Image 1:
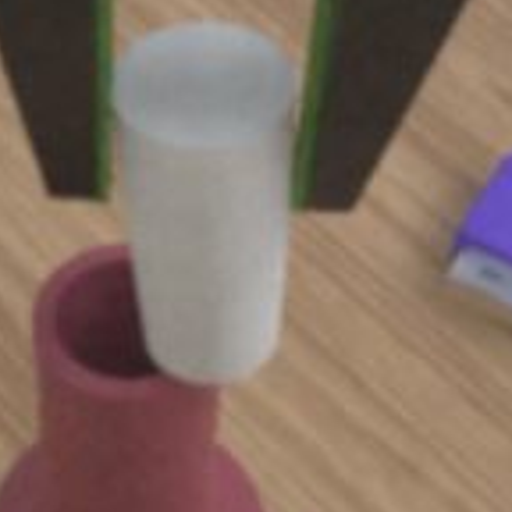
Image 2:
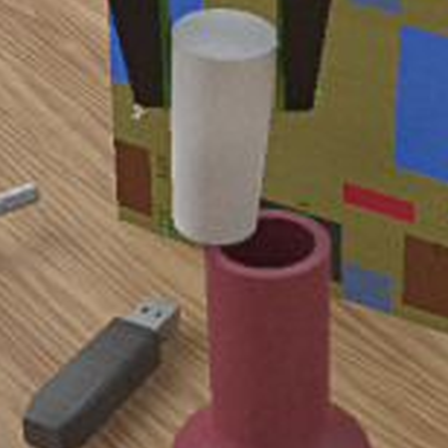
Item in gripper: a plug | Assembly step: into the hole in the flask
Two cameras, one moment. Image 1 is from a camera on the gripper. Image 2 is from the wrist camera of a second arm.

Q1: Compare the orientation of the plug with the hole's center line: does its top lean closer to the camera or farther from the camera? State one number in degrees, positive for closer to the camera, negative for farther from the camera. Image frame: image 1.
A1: -2
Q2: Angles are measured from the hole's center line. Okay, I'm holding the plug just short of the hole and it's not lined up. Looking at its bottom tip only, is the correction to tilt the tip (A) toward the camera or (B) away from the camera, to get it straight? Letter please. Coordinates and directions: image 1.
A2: B
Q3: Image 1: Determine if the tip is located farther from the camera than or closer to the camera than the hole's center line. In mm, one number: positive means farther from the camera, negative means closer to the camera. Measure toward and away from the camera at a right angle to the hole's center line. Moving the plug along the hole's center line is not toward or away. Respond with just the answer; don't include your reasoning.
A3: -2.9
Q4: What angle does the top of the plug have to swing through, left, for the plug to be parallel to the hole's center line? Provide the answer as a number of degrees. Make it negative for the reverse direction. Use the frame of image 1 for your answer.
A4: -4
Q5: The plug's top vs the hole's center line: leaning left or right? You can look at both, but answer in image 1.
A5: left
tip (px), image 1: [212, 331]
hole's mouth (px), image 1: [129, 317]
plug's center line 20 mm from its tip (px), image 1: [207, 200]
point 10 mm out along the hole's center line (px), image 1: [129, 259]
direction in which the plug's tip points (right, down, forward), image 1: [0.09, 0.69, 0.72]
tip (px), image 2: [215, 220]
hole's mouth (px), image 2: [267, 242]
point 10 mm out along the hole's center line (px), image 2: [266, 190]
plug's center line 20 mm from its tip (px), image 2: [220, 117]
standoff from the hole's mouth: 2.0 mm
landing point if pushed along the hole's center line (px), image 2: [215, 230]
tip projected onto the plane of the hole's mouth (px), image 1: [211, 343]
